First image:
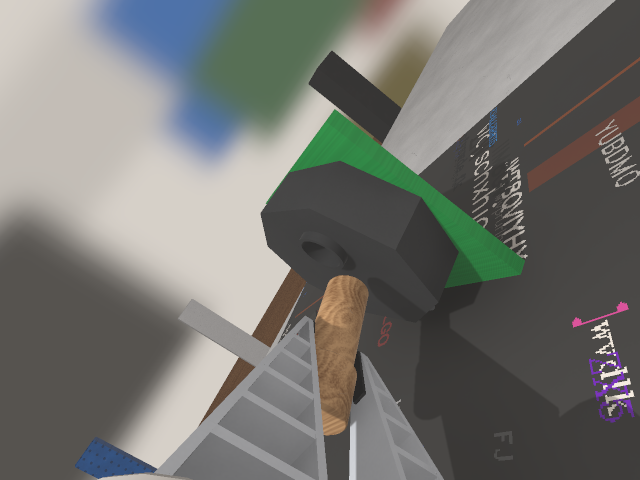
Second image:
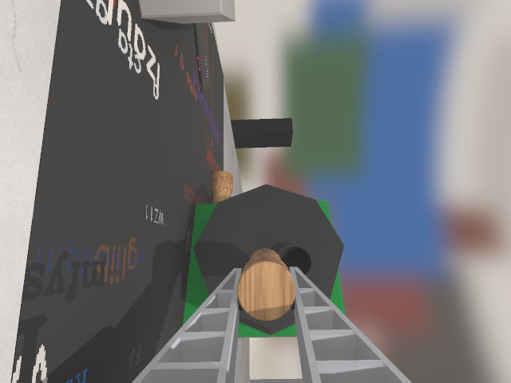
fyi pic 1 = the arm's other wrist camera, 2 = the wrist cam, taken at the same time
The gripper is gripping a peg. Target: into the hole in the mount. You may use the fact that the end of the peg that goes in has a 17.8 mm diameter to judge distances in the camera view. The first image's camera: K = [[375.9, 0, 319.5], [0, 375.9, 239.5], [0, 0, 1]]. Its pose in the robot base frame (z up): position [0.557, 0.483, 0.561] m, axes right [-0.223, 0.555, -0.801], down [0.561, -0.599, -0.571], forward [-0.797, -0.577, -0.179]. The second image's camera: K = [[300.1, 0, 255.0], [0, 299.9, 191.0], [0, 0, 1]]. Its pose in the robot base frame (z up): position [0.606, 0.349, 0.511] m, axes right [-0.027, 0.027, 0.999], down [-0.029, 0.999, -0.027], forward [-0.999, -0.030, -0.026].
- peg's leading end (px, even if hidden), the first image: (348, 288)
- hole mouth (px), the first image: (320, 254)
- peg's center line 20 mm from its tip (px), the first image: (338, 323)
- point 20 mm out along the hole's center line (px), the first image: (297, 293)
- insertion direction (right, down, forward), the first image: [0.47, -0.79, 0.40]
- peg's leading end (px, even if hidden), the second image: (265, 264)
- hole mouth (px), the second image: (295, 261)
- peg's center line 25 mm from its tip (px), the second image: (265, 273)
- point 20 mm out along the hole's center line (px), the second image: (297, 249)
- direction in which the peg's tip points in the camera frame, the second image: [0.03, 0.07, 1.00]
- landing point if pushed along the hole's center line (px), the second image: (265, 267)
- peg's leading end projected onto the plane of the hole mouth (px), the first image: (354, 275)

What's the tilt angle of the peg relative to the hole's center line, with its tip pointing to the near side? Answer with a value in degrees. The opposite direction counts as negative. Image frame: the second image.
-28

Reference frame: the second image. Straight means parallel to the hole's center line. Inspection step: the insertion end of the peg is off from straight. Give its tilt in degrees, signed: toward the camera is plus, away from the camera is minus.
-28°

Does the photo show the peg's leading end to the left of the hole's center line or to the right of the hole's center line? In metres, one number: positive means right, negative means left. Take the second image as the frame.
-0.0166

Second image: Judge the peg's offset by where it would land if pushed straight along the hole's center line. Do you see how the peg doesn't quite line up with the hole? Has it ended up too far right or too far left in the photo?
It's ended up too far left.

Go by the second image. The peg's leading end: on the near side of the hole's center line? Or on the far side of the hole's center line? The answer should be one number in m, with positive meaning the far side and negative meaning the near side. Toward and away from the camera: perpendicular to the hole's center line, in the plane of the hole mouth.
-0.0058

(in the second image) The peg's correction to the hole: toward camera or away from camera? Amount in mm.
Away from camera, 5.8 mm.

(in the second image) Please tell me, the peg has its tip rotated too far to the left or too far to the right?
Too far to the left.

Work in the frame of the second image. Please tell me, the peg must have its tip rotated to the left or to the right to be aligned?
To the right.

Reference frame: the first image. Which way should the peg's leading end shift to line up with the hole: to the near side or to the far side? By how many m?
0.0016 m to the near side

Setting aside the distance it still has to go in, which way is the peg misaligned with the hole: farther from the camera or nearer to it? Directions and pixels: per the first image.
Farther
